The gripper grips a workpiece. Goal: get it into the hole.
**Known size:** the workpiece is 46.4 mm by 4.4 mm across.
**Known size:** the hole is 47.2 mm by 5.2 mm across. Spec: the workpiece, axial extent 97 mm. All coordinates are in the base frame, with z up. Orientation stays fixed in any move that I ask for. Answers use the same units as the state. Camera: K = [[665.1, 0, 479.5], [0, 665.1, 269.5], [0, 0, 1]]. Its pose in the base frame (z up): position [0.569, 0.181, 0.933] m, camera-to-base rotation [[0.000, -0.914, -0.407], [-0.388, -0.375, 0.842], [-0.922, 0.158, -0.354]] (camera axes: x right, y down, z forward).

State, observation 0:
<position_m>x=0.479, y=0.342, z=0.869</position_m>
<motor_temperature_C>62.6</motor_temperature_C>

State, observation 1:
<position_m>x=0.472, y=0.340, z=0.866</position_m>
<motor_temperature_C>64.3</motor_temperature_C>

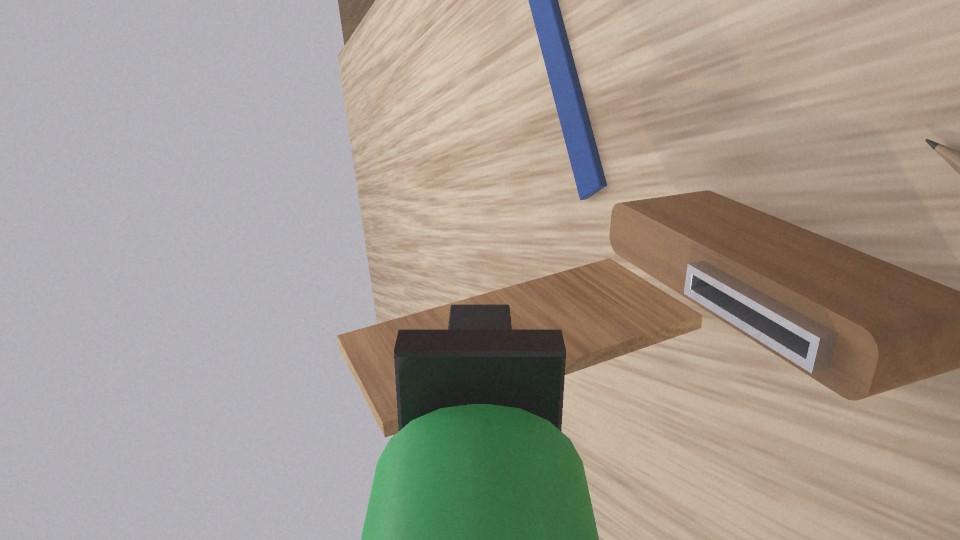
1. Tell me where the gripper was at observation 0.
x=0.479, y=0.342, z=0.869
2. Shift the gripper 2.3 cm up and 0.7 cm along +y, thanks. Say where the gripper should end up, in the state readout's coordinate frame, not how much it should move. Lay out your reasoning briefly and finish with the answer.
Now at x=0.472, y=0.340, z=0.866
Move by x=0.000, y=0.007, z=0.023
x: 0.472 + 0.000 = 0.472
y: 0.340 + 0.007 = 0.347
z: 0.866 + 0.023 = 0.889
Answer: x=0.472, y=0.347, z=0.889
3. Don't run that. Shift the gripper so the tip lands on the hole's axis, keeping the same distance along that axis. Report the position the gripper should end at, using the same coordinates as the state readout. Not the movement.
x=0.472, y=0.316, z=0.866
